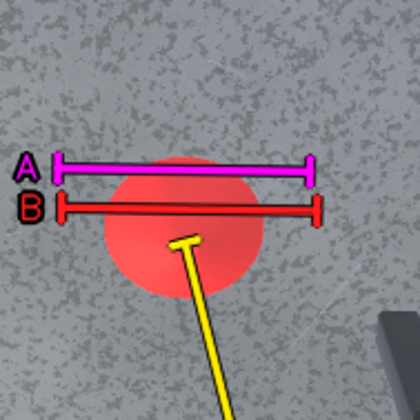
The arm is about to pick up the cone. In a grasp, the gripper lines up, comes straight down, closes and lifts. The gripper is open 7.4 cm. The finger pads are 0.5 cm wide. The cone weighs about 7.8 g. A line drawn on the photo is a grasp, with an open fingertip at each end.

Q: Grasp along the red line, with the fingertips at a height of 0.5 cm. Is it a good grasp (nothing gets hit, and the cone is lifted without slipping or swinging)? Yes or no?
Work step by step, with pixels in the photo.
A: Open fingertips: (61, 207) and (317, 211)
Way in: clear.
The fingers overlap it by 0.5 cm from their tips.
They meet a corner or a slope.
That's too steep for friction to hold.
Answer: No
